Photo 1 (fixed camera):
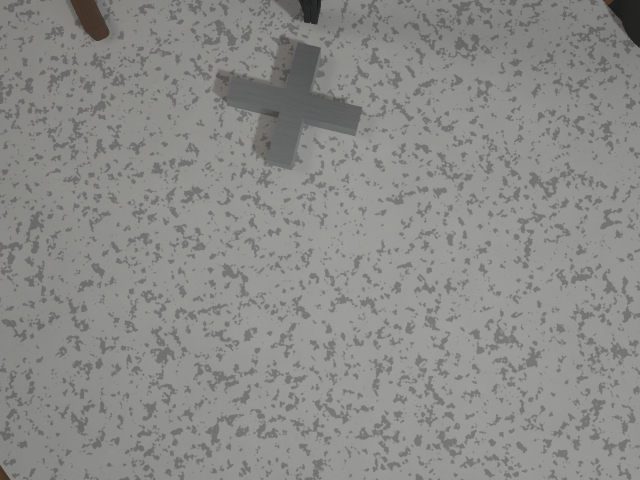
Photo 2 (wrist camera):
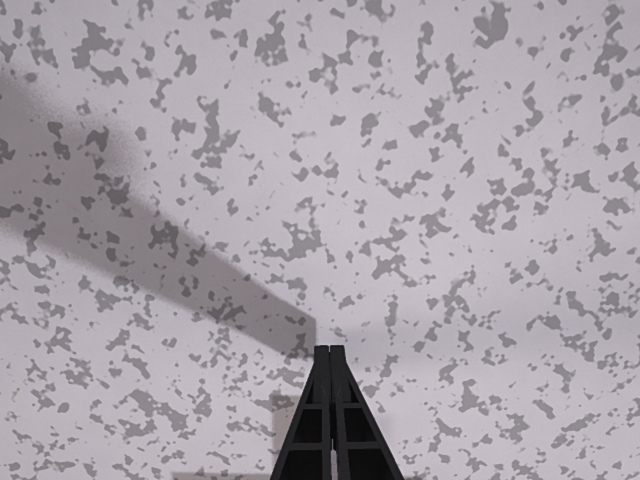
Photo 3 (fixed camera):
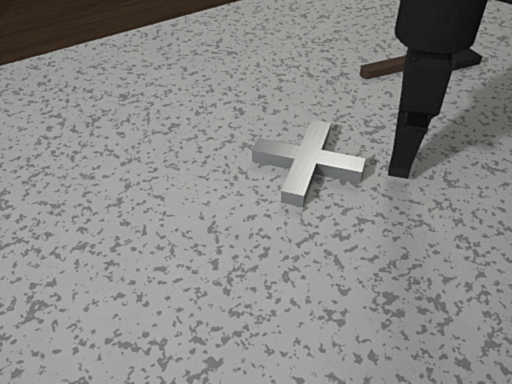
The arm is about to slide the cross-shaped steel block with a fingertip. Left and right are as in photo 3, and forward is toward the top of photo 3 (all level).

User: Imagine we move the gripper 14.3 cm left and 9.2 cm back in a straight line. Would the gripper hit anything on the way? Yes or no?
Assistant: No
